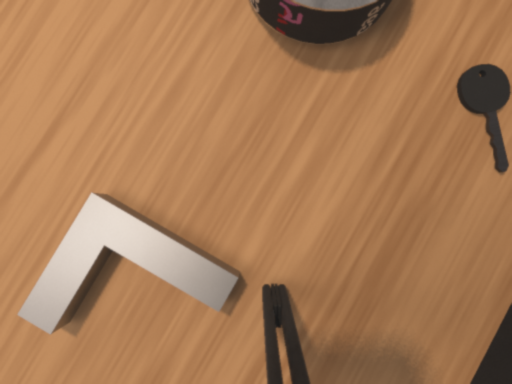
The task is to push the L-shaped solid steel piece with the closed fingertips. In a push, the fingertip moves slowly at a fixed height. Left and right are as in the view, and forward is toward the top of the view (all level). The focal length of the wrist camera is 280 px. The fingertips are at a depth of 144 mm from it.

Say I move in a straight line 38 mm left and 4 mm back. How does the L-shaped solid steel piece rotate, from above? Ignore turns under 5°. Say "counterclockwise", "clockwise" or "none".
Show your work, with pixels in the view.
The push goes from (274, 292) to (199, 300).
In the view, it goes mostly left.
The center of mass is at (126, 259).
The push's line passes below the center of mass.
Pushing left, below the center of mass, turns it clockwise.
Answer: clockwise

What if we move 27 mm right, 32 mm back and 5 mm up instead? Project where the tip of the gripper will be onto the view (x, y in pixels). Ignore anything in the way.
(330, 361)
